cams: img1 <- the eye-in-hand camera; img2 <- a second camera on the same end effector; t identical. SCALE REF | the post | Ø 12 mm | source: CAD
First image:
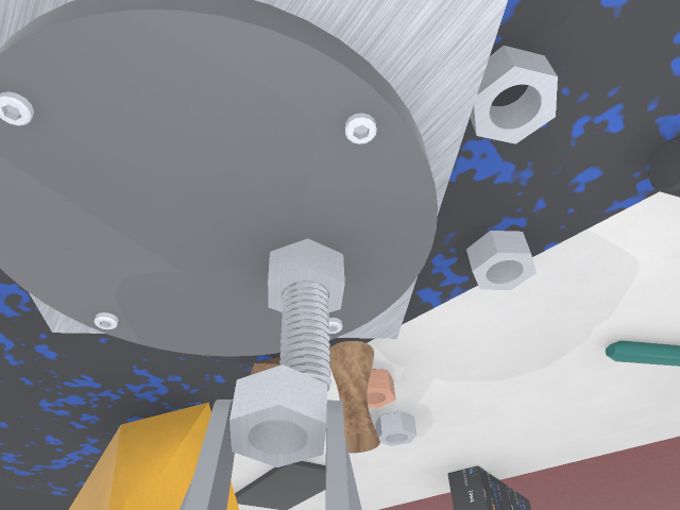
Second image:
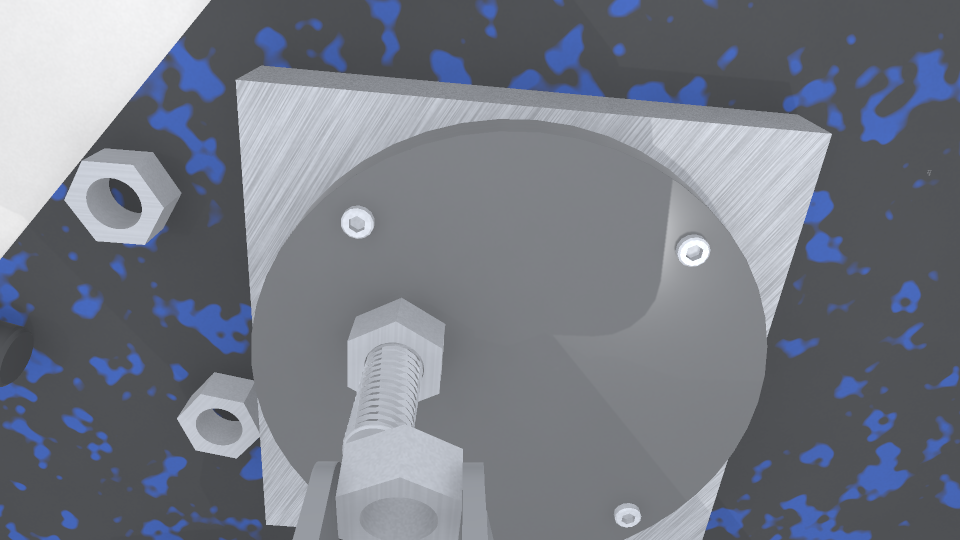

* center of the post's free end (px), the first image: [305, 388]
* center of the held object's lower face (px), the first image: [281, 396]
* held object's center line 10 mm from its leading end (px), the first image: [278, 437]
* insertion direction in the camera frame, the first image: [-0.04, -0.75, 0.66]
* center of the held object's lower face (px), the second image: [403, 466]
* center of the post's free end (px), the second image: [375, 453]
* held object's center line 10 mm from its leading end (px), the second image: [399, 519]
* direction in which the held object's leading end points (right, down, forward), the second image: [-0.01, -0.61, 0.80]
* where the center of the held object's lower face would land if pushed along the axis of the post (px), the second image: [405, 456]
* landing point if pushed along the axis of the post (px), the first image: [282, 387]
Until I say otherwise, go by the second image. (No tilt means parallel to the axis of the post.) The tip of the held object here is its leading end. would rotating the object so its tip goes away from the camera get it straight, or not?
yes
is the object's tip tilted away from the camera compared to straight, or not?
no
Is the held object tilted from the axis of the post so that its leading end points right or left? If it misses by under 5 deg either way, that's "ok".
ok
